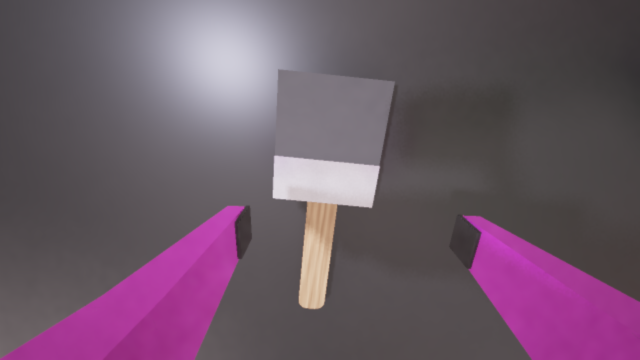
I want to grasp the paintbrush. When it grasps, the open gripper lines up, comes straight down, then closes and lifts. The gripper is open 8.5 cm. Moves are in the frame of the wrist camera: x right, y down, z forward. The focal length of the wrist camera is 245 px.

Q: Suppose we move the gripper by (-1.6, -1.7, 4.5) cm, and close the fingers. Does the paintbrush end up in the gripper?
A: Yes.

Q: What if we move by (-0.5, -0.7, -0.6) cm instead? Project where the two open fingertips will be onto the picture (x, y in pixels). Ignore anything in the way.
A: (234, 205) and (446, 214)

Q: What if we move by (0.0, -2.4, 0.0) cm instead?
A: (251, 164) and (452, 172)

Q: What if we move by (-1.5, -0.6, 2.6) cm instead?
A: (236, 201) and (397, 208)

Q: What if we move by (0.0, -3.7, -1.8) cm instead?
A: (236, 125) and (480, 135)

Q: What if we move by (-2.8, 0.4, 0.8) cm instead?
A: (194, 227) and (380, 235)
